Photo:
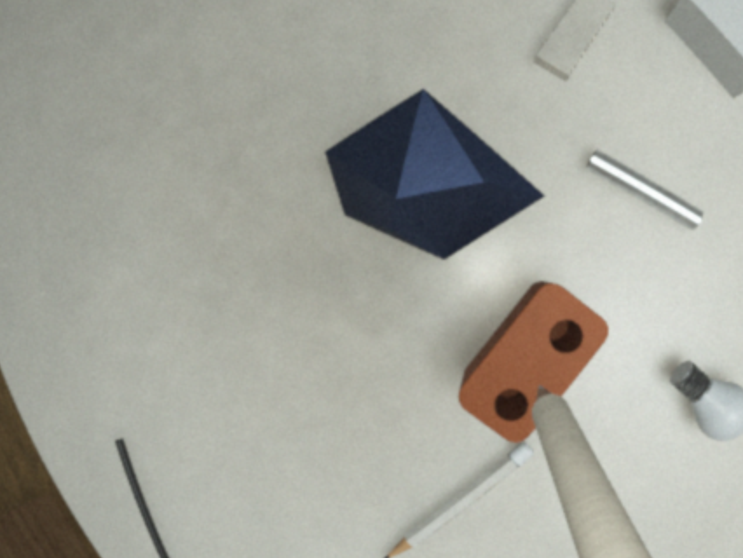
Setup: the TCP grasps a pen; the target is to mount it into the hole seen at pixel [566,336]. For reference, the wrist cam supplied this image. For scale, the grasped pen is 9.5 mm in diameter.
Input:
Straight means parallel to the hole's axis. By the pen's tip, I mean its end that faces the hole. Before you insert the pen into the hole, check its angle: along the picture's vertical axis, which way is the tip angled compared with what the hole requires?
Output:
Up
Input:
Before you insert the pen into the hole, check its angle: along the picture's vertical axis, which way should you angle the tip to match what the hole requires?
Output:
Down
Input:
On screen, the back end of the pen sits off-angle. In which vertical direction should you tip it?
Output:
Up
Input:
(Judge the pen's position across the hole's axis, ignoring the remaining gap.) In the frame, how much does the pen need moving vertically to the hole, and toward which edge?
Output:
9.0 mm, toward the top edge
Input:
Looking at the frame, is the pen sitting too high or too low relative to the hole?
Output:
Too low
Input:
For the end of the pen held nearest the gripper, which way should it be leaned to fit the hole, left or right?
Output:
left
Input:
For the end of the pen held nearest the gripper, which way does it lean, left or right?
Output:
right
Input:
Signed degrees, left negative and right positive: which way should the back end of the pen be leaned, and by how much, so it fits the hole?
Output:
-2°
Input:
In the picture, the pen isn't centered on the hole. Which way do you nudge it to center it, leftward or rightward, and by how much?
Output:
Rightward, 13.7 mm
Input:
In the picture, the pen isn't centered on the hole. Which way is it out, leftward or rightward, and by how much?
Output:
Leftward, 13.7 mm
